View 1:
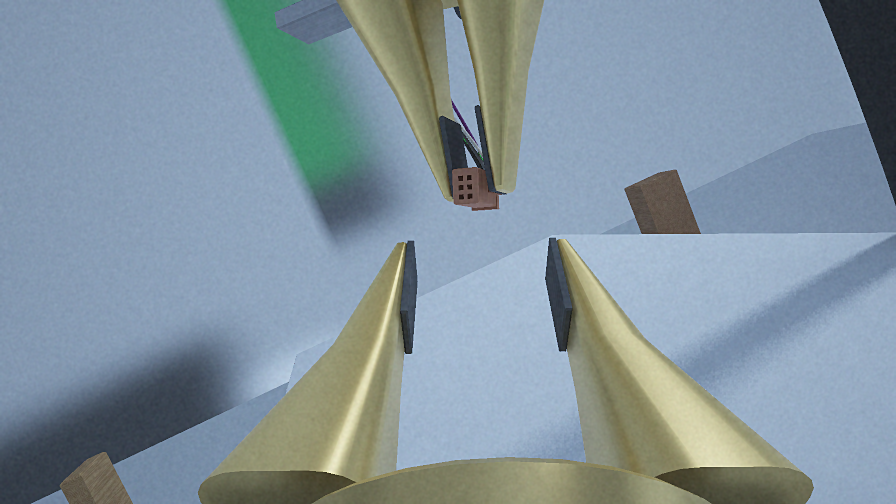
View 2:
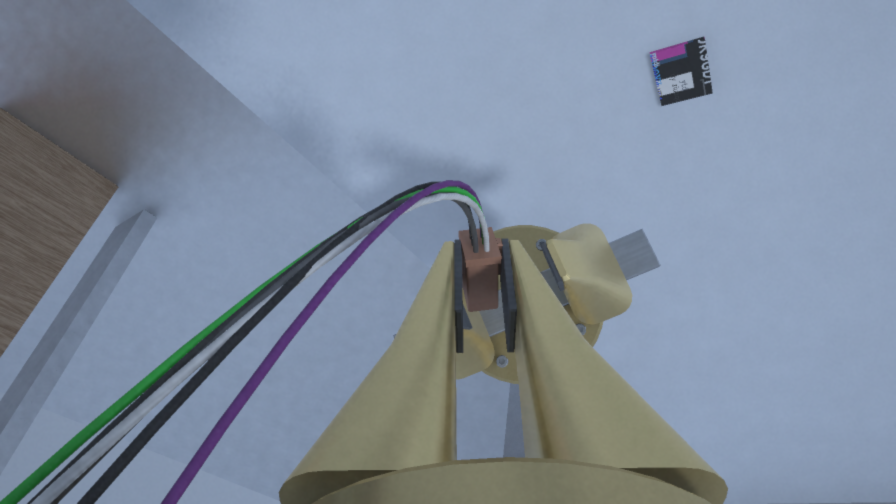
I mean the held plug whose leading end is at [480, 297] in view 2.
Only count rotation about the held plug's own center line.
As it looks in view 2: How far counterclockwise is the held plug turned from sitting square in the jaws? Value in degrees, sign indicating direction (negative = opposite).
8
